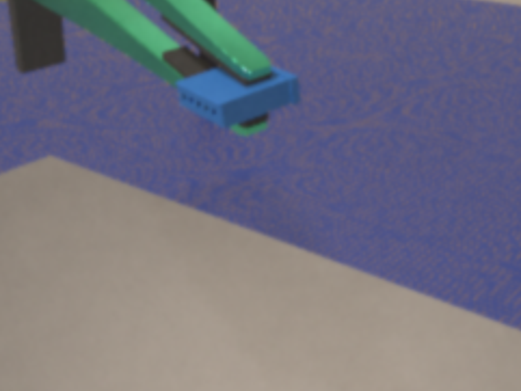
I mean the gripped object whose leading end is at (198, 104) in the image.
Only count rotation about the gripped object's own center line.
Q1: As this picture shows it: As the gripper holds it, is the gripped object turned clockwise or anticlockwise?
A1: Anticlockwise
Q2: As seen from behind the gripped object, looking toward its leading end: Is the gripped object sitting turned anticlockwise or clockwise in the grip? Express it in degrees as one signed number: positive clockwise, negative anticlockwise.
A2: 13.0
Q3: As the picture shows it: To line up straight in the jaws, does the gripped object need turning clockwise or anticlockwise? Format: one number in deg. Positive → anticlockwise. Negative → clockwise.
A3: -13.0
